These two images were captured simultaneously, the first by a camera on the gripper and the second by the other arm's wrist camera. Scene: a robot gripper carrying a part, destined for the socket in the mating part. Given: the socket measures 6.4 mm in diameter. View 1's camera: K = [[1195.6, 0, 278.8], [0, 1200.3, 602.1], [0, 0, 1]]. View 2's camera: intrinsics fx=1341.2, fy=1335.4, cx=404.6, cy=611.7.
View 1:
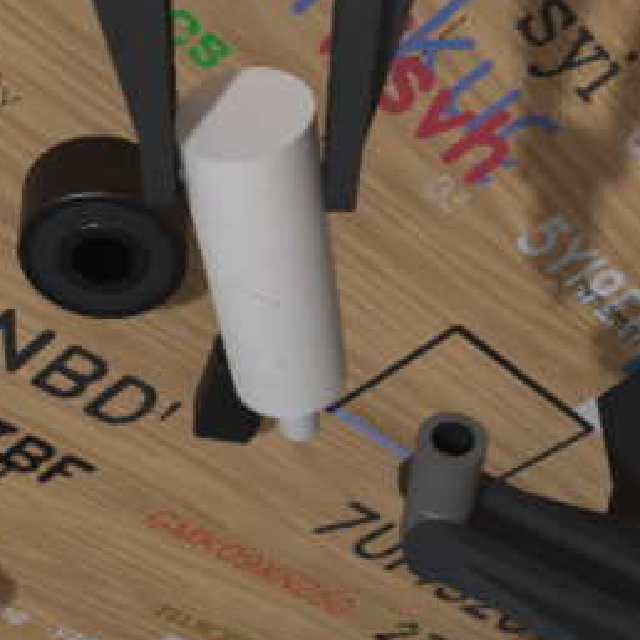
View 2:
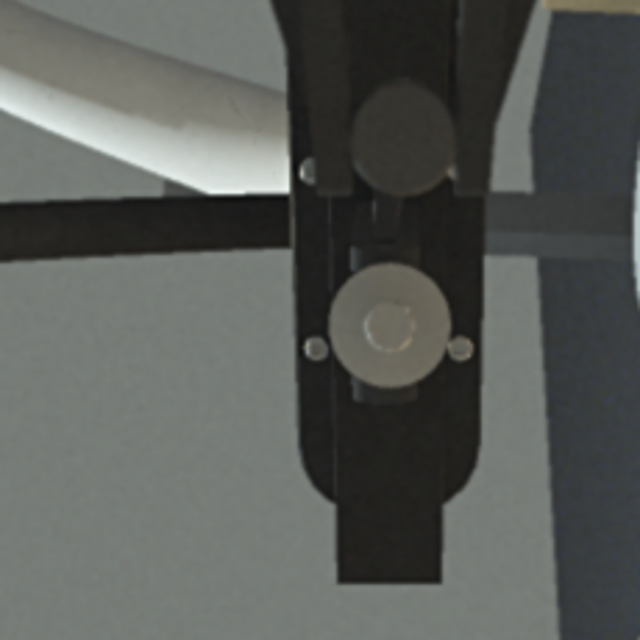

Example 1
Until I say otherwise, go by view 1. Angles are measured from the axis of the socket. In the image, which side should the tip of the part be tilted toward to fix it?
Left

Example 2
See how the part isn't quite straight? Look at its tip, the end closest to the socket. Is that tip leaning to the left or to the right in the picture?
Right

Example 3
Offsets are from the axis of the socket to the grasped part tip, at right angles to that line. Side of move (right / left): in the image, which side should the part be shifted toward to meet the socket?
Right

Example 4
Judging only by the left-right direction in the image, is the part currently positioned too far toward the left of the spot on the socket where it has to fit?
Yes

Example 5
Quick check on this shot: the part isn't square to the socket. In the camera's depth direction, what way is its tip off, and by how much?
Away from the camera, 2°

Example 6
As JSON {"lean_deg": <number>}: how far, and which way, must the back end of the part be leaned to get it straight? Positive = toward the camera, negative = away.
{"lean_deg": -2}

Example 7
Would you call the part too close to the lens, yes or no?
Yes

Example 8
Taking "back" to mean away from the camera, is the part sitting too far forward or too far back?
too far forward
